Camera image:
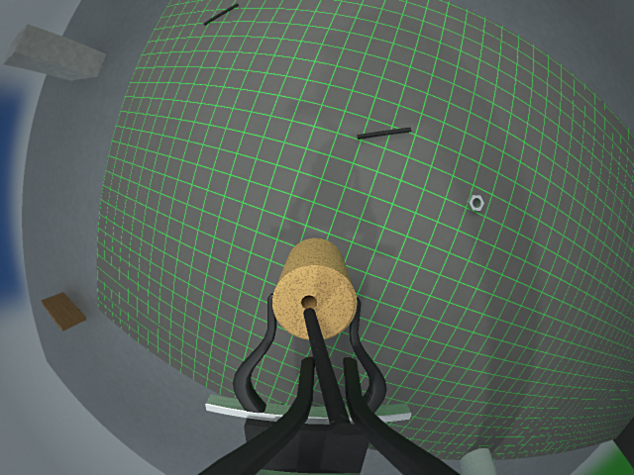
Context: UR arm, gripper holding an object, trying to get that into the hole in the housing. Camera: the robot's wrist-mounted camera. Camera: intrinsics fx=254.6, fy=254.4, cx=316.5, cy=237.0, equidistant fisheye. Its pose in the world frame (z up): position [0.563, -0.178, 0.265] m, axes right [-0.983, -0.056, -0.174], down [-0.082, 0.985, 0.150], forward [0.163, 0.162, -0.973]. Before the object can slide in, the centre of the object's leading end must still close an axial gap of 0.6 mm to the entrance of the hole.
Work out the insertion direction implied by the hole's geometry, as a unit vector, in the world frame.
[0.18, -0.03, -0.98]
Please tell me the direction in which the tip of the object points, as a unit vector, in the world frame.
[0.34, -0.10, -0.94]
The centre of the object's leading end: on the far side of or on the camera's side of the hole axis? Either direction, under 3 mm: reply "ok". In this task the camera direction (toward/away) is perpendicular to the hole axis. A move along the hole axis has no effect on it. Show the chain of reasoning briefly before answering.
Tip at [309, 313], hole at [309, 302]
Gap along the axis ≈ 0.6 mm
Pushed straight in, it lands at [309, 312]
Its miss has a component of 9.5 px away from the camera
Scale that way ≈ 2.07 px/mm
Offset = 9.5 / 2.07 = 4.6 mm
So: far side
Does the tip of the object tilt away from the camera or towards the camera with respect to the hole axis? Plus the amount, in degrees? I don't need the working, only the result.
4° towards
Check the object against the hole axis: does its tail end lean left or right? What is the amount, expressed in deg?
10° right
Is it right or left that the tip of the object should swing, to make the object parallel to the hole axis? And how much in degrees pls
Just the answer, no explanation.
10° right
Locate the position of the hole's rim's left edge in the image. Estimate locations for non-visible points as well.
[301, 302]
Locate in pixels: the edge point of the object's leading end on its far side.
[308, 318]
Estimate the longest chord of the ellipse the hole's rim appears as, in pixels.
16
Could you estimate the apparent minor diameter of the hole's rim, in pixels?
14
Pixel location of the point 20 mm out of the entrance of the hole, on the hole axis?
[307, 327]
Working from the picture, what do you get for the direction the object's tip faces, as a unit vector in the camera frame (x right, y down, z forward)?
[-0.16, -0.27, 0.95]
